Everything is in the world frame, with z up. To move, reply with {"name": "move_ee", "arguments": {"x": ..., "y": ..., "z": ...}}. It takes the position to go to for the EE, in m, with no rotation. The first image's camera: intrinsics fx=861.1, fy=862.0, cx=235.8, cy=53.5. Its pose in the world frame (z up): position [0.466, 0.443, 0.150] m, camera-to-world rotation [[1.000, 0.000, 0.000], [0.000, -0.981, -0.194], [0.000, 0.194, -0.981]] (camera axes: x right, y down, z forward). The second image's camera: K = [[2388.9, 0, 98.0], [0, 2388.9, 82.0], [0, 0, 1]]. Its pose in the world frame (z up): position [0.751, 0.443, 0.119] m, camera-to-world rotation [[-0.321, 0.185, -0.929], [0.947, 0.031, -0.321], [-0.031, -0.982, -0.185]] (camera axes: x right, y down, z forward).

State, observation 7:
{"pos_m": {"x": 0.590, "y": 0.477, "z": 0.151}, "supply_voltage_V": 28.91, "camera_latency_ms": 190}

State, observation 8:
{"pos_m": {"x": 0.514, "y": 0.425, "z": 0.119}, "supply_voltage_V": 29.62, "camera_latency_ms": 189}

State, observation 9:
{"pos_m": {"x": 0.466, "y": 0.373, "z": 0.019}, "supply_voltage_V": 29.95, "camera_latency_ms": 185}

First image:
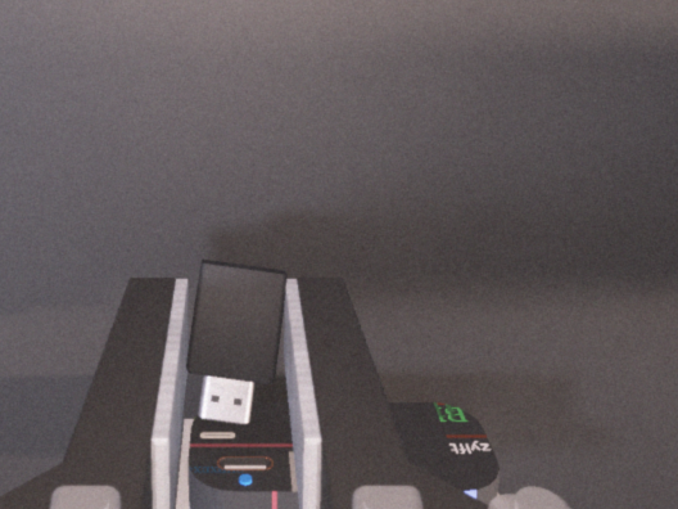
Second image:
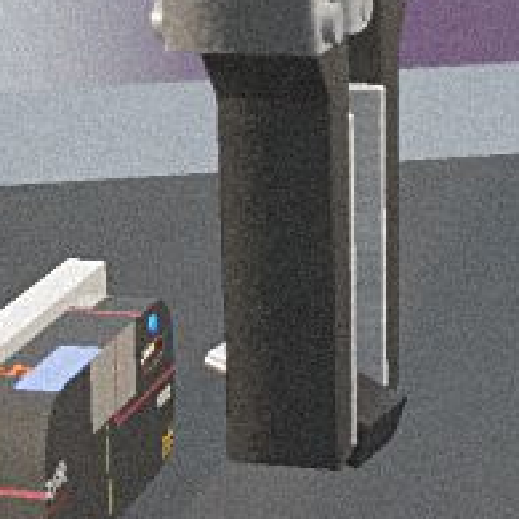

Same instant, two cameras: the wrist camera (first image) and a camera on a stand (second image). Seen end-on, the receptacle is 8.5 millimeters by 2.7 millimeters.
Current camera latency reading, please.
185 ms

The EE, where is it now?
{"x": 0.466, "y": 0.373, "z": 0.019}

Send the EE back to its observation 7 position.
{"name": "move_ee", "arguments": {"x": 0.590, "y": 0.477, "z": 0.151}}

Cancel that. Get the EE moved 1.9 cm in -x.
{"name": "move_ee", "arguments": {"x": 0.447, "y": 0.373, "z": 0.019}}

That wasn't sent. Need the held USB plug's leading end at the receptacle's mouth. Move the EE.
{"name": "move_ee", "arguments": {"x": 0.470, "y": 0.365, "z": 0.019}}
